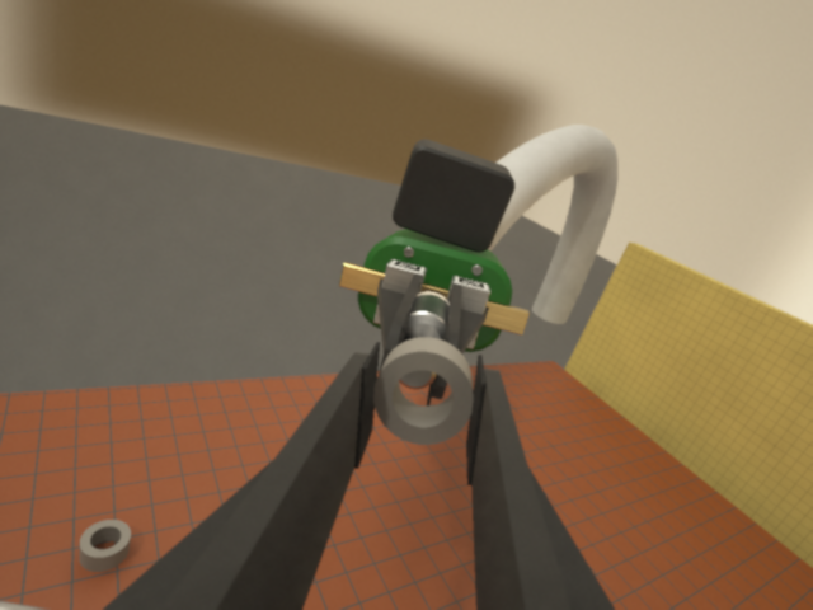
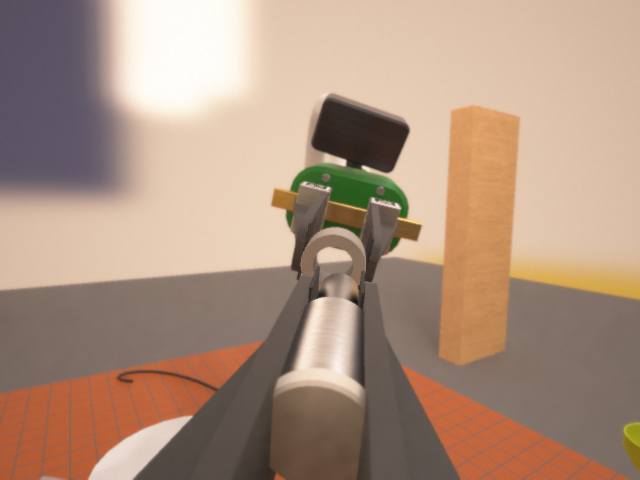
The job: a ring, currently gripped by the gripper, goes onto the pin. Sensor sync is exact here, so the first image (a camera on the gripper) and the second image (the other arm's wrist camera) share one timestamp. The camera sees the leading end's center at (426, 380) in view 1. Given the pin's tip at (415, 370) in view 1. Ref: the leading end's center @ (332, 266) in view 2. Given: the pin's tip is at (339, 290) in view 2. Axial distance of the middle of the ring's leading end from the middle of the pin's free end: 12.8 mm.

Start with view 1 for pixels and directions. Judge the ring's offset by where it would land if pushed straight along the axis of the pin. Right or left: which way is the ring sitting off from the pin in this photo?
right

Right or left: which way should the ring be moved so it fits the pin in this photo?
left
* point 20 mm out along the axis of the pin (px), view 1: (407, 401)
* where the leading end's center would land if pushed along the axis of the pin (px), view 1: (429, 362)
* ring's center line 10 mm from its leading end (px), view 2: (334, 258)
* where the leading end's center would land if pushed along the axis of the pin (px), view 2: (329, 278)
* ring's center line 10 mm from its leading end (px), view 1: (423, 396)
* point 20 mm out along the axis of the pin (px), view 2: (342, 269)
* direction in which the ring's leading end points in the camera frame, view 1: [0.11, -0.22, 0.97]

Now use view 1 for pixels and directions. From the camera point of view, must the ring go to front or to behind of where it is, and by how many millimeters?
To behind, 3.2 mm

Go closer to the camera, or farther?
Farther.
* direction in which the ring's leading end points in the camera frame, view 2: [-0.11, 0.24, -0.97]

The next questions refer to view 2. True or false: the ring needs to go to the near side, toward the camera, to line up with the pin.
False
